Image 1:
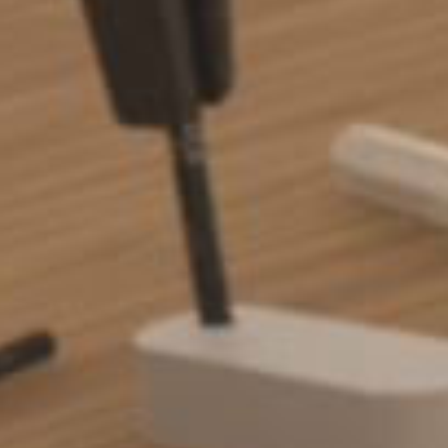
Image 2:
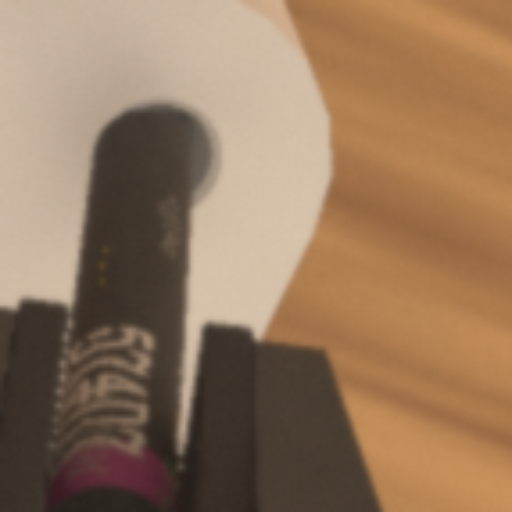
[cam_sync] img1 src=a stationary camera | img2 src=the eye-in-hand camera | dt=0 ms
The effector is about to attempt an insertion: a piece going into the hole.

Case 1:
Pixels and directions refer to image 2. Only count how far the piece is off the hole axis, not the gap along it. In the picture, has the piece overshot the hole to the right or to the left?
It has overshot to the left.
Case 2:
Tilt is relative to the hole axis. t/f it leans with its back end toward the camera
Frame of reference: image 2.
true
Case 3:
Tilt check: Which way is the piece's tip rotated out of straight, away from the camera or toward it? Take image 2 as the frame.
The tip is rotated 3° away from the camera.
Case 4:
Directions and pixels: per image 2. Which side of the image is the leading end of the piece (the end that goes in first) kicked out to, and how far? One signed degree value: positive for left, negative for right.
-7°
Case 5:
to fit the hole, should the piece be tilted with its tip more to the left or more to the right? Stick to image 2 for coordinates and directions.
left
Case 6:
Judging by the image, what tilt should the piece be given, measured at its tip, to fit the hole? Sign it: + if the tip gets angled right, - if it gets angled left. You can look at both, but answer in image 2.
-7°
